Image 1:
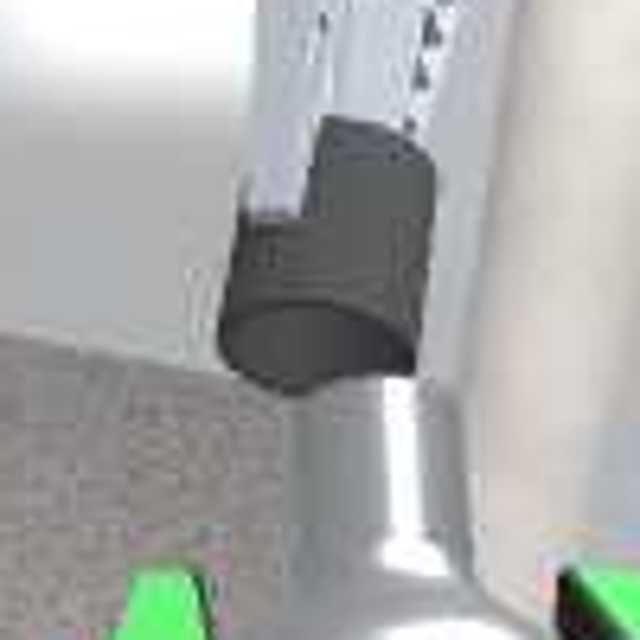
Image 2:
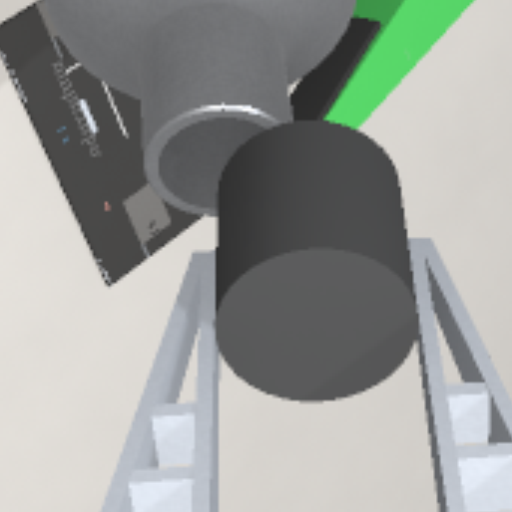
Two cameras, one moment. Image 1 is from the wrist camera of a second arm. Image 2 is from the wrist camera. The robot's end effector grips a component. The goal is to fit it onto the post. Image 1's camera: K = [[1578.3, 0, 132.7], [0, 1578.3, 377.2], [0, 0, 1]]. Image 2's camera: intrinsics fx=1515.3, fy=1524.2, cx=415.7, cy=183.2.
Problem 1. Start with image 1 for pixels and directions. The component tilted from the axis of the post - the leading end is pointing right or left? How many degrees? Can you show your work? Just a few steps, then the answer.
Leading end at (315, 355)
20 mm back along its center line: (337, 208)
If it were straight, that would be at (309, 205)
The difference has a component of 27.9 px right
At about 8.65 px/mm, that's 27.9 / 8.65 = 3.2 mm
Its rear end leans asin(3.2 / 20) = 9° that way, so its leading end points left
=> Left, 9°
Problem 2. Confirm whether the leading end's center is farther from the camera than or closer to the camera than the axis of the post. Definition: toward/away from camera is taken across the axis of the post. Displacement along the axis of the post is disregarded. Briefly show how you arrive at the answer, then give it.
Image 1: leading end at (315, 355), post at (376, 412)
Image 2: leading end at (309, 194), post at (221, 164)
Let g be the gap along the axis, d the offset away from image 1's camera, and s the offset to the right in image 1
s ≈ -6.5 mm
In image 1 it looks 6.7 mm out along the axis: 0.89 g - 0.46 d - 0.01 s = 6.7
In image 2 it looks 10.3 mm across the axis (right is positive): -0.96 d - 0.3 s = 10.3
Solving: g = 3.0 mm, d = -8.7 mm
=> Closer
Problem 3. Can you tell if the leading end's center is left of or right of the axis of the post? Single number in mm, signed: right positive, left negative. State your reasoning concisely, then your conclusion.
Leading end at (315, 355), post at (376, 412)
Gap along the axis ≈ 3.0 mm
Pushed straight on, it lands at (315, 379)
Its miss has a component of 59.0 px left
Scale that way ≈ 9.03 px/mm
Offset = 59.0 / 9.03 = 6.5 mm
=> -6.5
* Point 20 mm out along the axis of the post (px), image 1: (368, 264)
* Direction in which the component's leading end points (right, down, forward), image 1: [-0.18, 0.86, -0.47]
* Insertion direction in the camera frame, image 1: [-0.02, 0.88, -0.48]
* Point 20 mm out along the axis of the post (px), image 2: (234, 288)
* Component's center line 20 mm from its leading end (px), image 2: (315, 301)
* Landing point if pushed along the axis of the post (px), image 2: (306, 177)
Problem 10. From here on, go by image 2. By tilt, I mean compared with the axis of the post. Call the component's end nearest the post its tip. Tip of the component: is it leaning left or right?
Right.
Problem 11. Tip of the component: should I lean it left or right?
Left.
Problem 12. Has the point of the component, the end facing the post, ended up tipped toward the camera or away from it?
Away from it
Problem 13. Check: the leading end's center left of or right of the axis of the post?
Right
